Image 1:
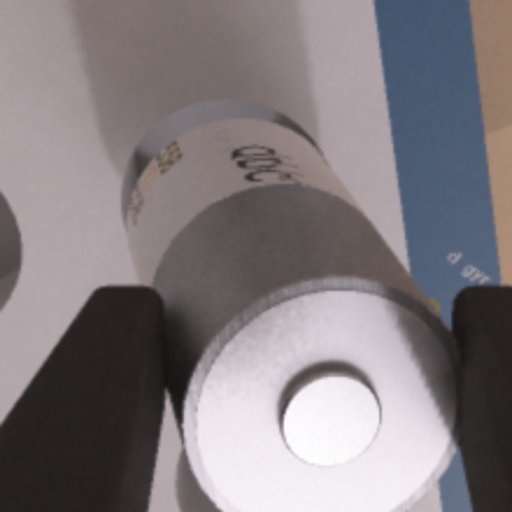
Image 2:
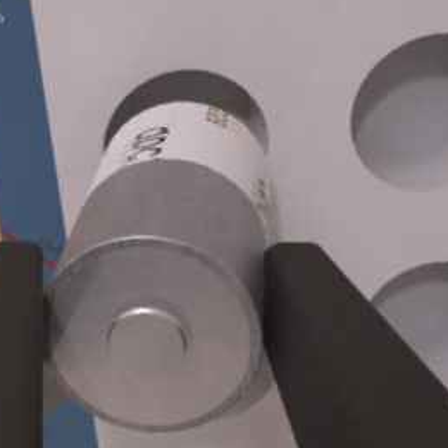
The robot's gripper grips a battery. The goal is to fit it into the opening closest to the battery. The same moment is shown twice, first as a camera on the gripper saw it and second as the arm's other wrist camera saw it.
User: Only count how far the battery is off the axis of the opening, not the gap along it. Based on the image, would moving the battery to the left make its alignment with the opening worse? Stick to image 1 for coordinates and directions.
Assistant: No
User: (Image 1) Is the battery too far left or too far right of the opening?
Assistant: right
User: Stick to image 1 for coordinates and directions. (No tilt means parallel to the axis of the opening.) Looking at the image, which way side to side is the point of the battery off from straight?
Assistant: Left
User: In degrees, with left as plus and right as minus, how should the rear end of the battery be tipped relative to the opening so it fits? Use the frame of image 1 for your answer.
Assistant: +11°
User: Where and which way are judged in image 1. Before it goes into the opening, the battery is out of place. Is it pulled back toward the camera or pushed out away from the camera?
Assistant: Pulled back
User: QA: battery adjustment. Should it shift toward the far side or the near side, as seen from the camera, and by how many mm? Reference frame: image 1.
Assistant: Far side, 1 mm
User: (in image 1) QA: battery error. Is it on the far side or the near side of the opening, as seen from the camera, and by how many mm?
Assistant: Near side, 1 mm
